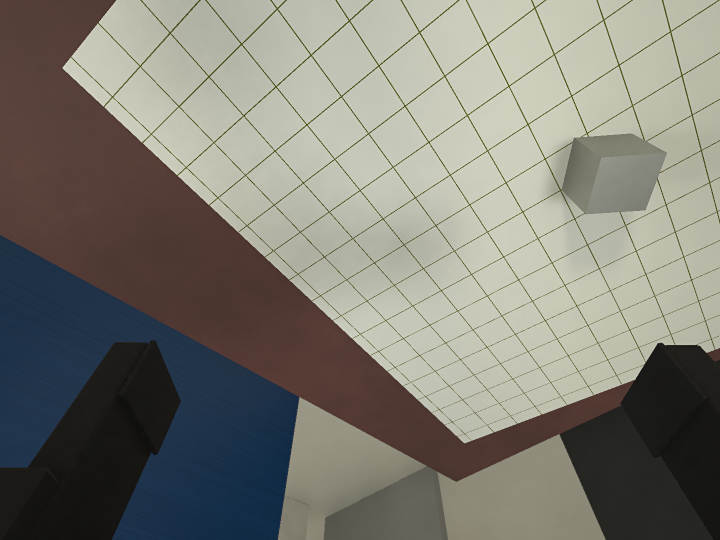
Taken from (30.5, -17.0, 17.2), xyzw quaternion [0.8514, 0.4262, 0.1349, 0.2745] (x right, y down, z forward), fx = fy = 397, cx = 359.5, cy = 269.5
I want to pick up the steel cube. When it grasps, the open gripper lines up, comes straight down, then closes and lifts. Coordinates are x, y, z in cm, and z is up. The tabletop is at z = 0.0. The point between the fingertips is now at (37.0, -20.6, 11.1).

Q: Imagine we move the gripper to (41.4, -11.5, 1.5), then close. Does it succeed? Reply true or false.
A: true
